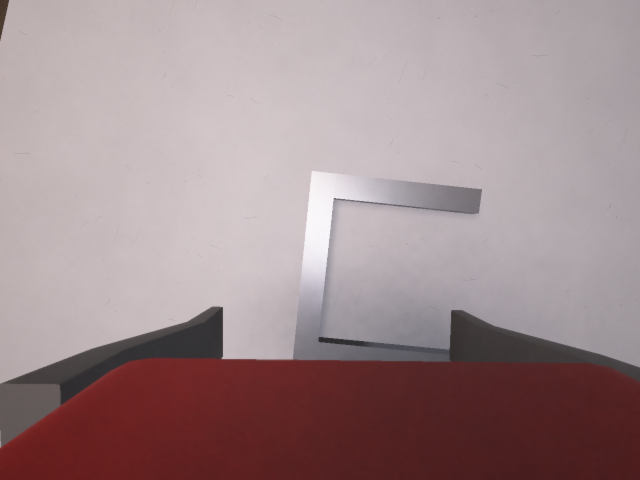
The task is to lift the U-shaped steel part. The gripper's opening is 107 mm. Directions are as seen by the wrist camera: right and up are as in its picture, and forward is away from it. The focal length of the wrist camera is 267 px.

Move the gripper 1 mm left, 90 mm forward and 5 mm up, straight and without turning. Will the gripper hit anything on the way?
No.

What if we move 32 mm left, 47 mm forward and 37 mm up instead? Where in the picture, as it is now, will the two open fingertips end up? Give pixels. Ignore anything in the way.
[199, 248] and [365, 251]

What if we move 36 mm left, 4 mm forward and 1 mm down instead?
[150, 330] and [372, 333]

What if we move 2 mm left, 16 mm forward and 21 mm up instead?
[230, 282] and [431, 285]

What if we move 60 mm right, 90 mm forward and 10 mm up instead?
[338, 281] and [470, 283]

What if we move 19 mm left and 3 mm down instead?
[183, 338] and [411, 341]

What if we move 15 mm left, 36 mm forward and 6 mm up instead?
[218, 301] and [396, 304]

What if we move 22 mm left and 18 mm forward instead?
[194, 320] and [393, 322]
